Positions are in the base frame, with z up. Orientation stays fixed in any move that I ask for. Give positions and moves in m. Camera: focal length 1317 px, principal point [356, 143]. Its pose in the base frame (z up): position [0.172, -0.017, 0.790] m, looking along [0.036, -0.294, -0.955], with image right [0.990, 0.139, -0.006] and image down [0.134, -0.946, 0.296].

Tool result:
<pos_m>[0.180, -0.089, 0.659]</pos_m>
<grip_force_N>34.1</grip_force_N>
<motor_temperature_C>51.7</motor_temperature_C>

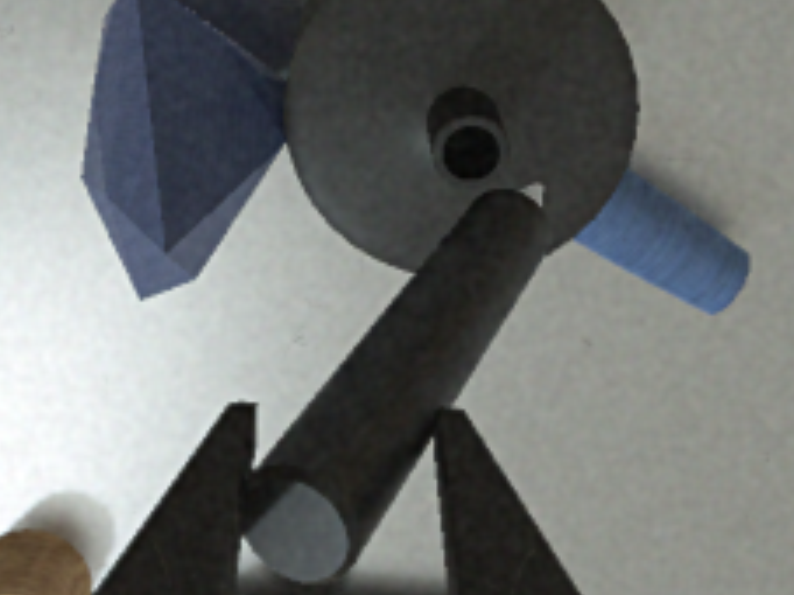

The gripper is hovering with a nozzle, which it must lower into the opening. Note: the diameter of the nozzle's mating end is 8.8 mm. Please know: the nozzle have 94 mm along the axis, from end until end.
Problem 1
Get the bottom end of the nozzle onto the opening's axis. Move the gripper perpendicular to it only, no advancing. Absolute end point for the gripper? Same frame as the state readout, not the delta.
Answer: [0.169, -0.086, 0.659]
